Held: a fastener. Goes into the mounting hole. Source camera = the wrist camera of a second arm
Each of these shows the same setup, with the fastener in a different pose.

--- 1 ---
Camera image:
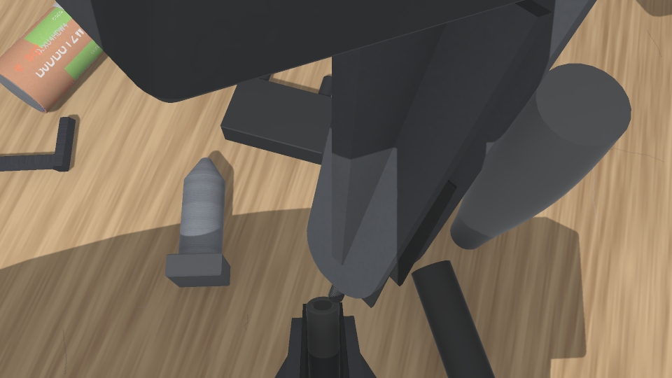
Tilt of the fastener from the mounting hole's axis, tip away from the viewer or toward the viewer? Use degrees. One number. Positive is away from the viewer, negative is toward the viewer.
26
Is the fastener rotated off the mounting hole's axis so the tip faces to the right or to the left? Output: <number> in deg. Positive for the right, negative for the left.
-14
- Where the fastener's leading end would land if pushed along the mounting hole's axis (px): (336, 312)

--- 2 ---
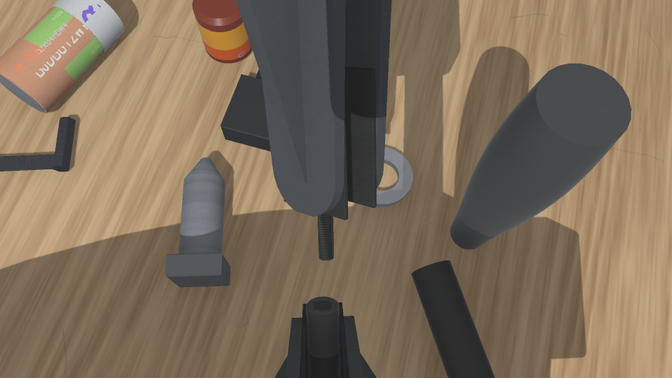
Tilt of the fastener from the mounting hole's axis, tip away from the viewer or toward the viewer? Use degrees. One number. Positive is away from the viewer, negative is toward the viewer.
0
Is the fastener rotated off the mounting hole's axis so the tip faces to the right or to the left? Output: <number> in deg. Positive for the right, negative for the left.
0
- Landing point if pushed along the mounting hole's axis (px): (327, 302)

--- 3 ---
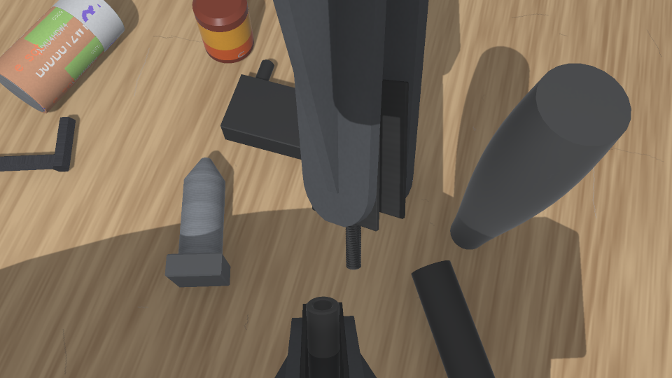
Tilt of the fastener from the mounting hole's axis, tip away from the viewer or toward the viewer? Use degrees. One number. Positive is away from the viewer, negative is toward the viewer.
0
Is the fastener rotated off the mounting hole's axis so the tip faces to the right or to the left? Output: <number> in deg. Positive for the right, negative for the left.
0
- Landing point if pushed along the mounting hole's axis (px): (353, 301)

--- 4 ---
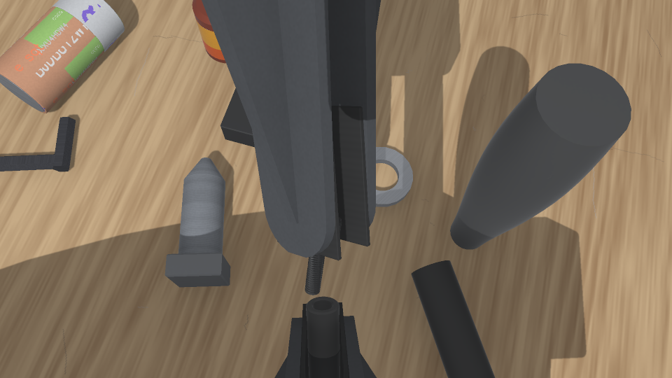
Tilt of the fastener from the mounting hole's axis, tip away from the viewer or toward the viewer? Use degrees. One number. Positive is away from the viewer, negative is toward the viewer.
7
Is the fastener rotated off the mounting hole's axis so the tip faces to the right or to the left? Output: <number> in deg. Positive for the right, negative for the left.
-8
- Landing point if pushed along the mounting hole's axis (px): (312, 308)

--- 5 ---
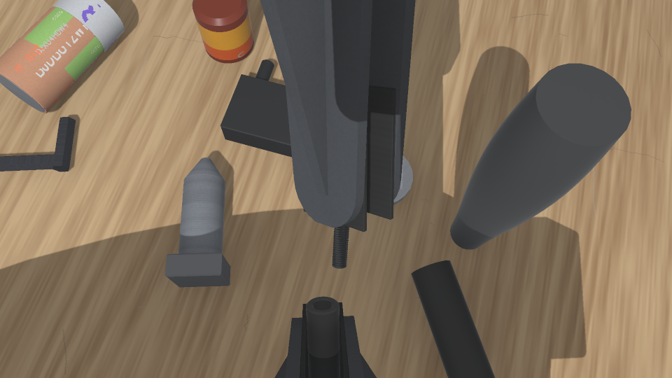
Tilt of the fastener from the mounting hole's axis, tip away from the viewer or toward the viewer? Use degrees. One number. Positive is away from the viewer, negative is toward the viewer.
0
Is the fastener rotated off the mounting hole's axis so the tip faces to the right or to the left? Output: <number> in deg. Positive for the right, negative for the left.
-4
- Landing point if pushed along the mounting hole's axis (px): (339, 293)

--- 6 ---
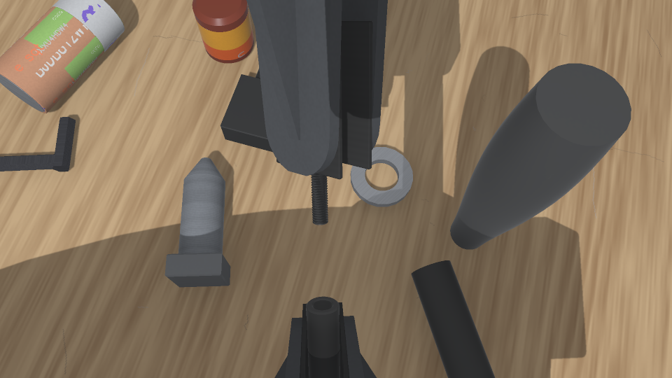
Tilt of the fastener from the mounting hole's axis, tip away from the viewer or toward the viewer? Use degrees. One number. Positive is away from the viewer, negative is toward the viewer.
0
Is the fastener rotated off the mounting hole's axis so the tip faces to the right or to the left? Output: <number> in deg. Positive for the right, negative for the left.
0
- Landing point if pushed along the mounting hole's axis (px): (322, 304)

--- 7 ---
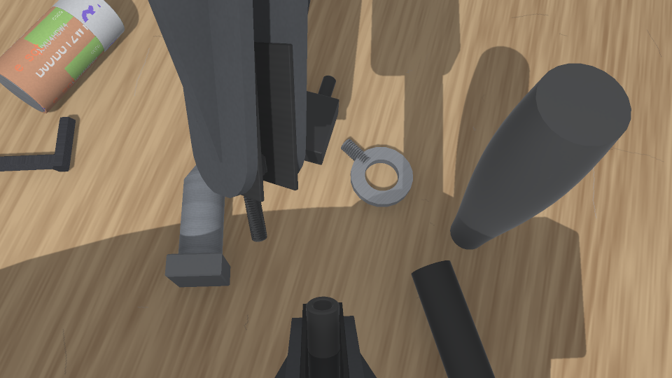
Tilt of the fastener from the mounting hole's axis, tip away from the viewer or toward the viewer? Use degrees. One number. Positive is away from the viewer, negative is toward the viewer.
6
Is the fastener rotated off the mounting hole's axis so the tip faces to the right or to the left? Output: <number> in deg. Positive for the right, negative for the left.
6
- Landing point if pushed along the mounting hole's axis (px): (264, 304)

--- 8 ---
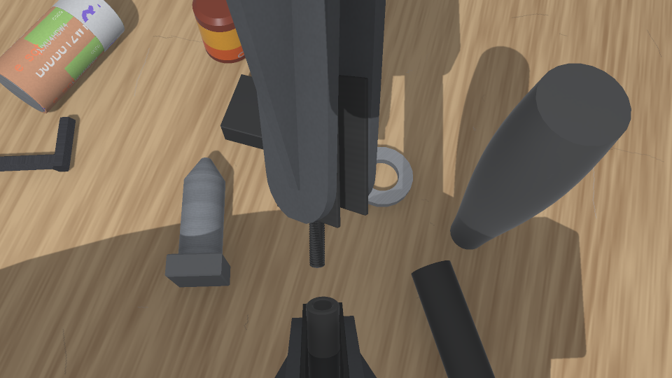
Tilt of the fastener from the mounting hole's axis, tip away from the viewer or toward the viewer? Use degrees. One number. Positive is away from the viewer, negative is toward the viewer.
-3
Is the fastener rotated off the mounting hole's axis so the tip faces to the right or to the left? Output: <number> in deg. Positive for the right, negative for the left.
-1
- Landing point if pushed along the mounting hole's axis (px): (318, 303)
